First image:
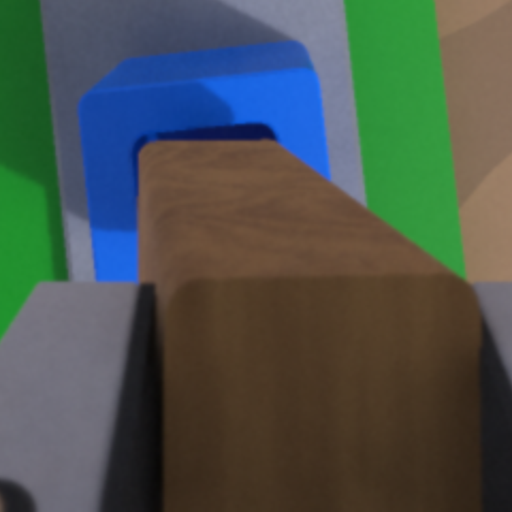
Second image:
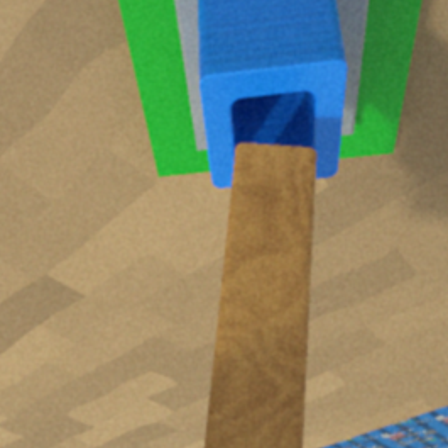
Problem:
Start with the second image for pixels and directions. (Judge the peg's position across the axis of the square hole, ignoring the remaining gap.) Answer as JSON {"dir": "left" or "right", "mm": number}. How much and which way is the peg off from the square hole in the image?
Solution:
{"dir": "left", "mm": 0.9}

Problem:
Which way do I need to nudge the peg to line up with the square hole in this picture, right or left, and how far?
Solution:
Right, 0.9 mm

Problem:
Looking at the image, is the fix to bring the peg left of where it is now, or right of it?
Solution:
The fix is to bring it right.

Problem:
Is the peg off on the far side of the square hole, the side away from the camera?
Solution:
Yes

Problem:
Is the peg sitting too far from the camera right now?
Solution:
Yes

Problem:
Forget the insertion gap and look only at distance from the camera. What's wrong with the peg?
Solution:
Too far from the camera.

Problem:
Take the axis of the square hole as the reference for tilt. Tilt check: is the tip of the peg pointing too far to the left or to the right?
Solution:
right

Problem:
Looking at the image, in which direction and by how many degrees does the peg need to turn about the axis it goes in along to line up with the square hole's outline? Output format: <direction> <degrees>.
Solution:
counterclockwise 6.4

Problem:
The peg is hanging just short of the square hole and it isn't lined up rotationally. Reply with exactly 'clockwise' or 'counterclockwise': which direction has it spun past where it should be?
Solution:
clockwise

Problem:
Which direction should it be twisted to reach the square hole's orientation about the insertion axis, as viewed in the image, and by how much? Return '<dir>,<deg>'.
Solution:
counterclockwise,6.4

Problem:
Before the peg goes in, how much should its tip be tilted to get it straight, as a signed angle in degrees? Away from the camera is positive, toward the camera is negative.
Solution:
+2.7°

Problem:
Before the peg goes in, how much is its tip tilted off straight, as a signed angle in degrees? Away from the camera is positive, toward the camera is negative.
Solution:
-2.7°
